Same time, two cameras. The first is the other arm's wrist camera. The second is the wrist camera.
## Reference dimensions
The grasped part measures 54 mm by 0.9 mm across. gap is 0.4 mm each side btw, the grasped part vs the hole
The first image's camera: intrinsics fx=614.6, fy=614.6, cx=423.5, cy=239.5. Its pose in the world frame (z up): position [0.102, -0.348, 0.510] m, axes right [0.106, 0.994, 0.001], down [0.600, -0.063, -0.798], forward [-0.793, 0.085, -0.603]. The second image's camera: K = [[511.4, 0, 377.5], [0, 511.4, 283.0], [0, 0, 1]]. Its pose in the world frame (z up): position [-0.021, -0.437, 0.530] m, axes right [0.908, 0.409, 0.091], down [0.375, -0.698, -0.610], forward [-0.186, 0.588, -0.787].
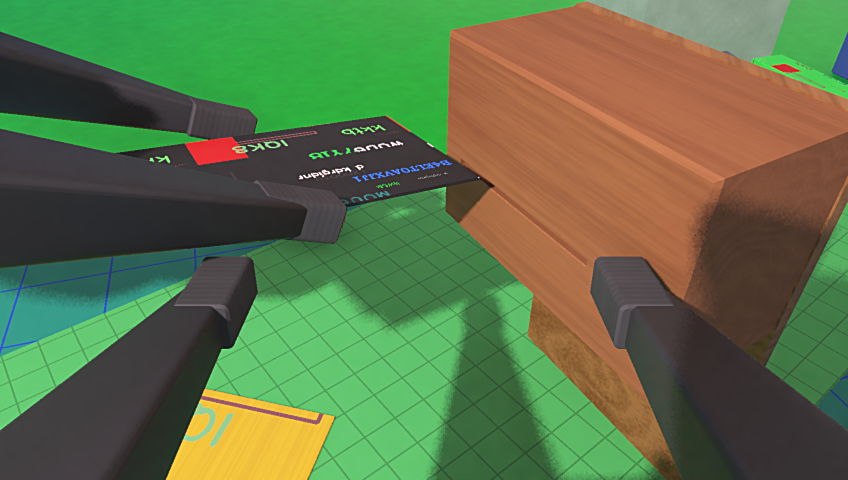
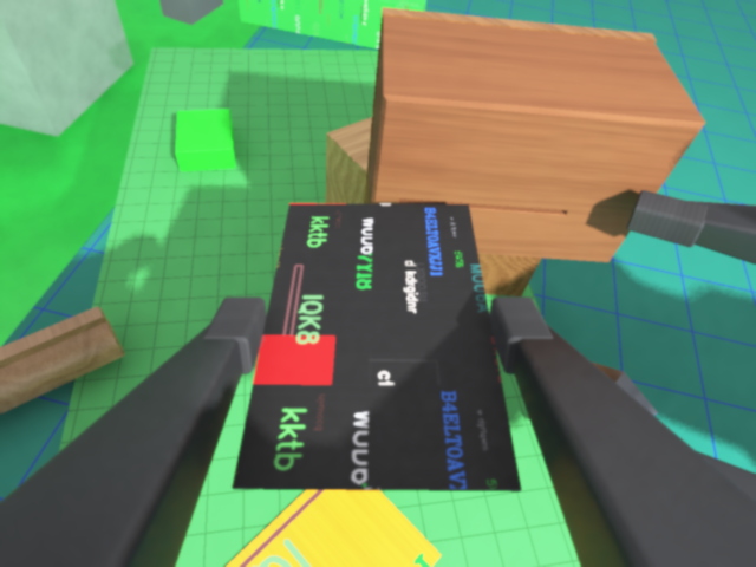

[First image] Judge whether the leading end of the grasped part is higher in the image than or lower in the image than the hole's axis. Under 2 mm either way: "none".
Higher
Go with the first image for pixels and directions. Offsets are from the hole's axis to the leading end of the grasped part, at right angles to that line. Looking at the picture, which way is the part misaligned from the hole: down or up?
Up
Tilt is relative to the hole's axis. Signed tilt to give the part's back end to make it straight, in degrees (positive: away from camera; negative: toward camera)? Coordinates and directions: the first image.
+3°
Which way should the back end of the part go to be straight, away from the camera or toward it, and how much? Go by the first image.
Away from the camera, 3 degrees.
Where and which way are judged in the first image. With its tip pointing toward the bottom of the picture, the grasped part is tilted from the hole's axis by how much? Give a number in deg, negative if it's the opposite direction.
5
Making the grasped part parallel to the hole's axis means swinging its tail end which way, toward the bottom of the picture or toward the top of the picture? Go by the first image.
Down
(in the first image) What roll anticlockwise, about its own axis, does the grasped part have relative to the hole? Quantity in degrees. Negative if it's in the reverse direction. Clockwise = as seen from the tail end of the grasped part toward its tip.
5
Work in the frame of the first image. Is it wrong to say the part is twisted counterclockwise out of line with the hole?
No
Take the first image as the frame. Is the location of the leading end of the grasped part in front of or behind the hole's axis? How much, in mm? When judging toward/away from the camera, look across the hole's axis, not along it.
Behind, 25.1 mm
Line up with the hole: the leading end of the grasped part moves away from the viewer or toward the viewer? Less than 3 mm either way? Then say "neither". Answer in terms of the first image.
Toward
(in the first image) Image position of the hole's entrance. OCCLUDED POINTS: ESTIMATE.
(515, 206)
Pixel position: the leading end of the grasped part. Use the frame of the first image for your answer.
(428, 144)
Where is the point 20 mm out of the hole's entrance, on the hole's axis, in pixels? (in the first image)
(451, 228)
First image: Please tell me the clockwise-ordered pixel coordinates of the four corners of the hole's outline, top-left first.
(461, 159), (584, 258), (583, 264), (461, 164)
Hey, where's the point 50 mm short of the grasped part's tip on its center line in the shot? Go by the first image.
(260, 172)
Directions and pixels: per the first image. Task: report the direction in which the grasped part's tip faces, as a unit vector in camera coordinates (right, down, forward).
[0.87, -0.21, 0.45]
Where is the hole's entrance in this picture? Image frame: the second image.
(483, 207)
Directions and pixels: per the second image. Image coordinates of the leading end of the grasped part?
(379, 204)
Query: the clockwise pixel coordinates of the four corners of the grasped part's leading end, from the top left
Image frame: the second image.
(294, 202), (464, 203), (463, 206), (294, 205)
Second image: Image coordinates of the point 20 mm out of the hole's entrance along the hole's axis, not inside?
(491, 254)
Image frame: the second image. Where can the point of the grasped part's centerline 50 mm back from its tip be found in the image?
(377, 336)
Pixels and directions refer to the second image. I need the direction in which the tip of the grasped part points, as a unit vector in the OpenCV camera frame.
[0.01, -0.73, 0.69]
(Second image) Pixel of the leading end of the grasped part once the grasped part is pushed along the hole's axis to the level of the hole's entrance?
(379, 188)
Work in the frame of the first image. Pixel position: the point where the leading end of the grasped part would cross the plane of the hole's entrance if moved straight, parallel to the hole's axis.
(448, 138)
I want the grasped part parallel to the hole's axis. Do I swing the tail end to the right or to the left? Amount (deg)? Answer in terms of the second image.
Left, 1°
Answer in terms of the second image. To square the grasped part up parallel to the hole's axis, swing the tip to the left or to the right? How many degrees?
Right, 1°
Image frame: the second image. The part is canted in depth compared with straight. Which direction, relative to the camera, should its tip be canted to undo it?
Toward the camera
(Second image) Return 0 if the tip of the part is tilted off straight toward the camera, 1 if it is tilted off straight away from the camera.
1
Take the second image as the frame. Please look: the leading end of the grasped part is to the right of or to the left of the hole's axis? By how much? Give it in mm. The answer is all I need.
Left, 32.2 mm
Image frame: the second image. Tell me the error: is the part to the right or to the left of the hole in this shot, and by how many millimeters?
To the left, 32.2 millimeters
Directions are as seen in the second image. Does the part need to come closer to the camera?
No.
